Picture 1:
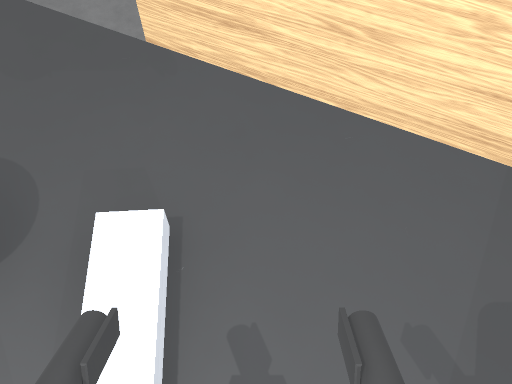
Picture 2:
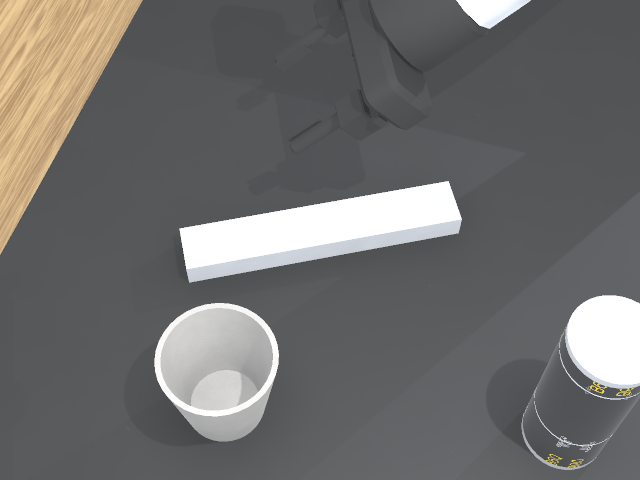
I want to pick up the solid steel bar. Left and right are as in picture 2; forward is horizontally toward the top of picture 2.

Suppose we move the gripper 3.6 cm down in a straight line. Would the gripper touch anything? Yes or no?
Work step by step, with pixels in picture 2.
Path of the gripper's tip: (284, 104) to (286, 137)
Height above the table: 9.2 cm to 5.6 cm
Nothing is in the way.
Answer: No
